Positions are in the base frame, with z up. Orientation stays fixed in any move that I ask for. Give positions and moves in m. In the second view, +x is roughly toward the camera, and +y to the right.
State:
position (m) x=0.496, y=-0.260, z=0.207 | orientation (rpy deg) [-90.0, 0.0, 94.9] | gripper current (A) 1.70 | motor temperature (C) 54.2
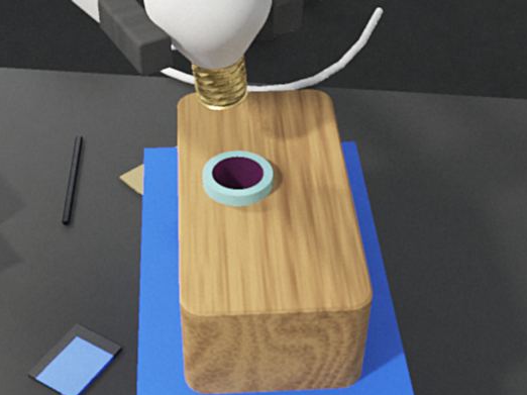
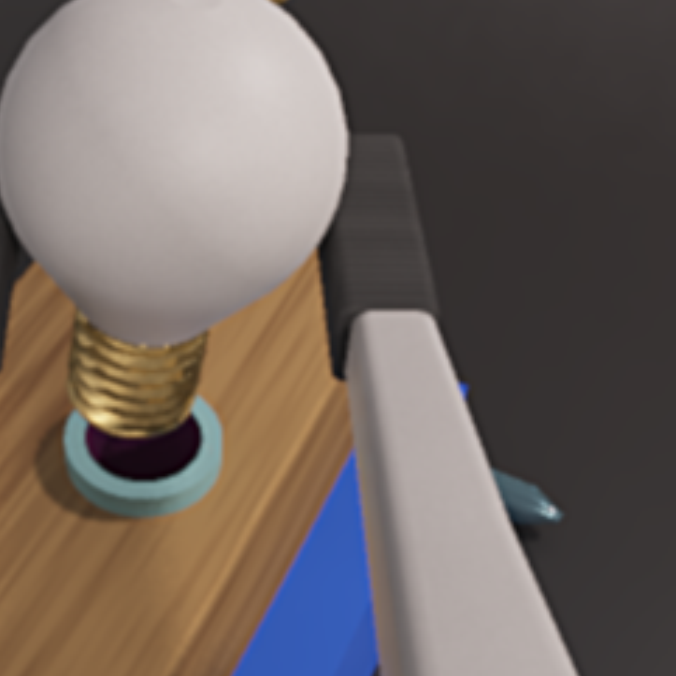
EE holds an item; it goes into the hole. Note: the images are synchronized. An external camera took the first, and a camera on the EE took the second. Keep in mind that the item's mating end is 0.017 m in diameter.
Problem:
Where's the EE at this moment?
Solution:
x=0.496, y=-0.260, z=0.207
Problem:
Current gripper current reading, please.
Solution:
1.70 A
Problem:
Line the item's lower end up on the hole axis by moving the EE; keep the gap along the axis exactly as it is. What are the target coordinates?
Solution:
x=0.484, y=-0.260, z=0.207
